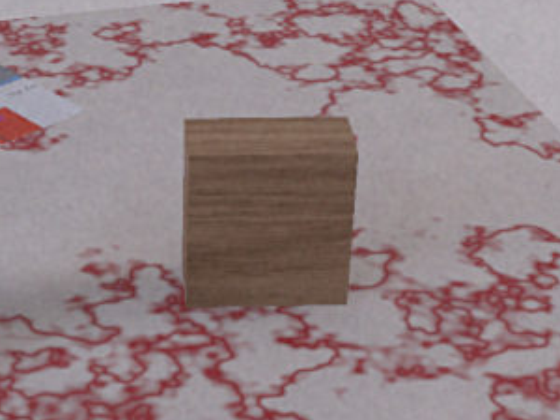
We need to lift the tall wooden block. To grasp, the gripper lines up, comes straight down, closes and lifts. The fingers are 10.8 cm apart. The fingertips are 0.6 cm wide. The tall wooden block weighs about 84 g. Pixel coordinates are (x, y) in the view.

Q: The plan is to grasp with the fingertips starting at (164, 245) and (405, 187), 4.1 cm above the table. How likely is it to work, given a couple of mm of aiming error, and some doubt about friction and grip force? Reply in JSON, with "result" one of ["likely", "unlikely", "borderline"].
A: {"result": "borderline"}
